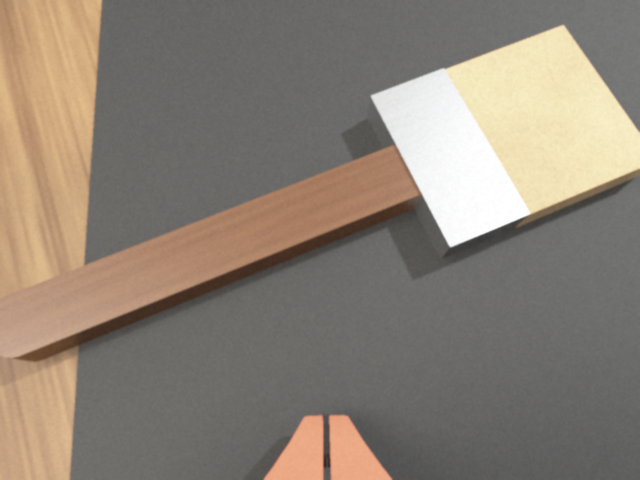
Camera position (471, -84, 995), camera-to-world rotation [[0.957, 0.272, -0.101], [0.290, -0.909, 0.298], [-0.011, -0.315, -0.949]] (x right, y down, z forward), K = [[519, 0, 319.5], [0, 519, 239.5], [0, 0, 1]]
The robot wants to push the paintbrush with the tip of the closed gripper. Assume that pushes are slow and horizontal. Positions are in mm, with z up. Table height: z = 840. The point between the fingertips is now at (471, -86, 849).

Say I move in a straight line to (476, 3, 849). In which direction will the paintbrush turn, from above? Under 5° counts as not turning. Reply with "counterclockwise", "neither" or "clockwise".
neither
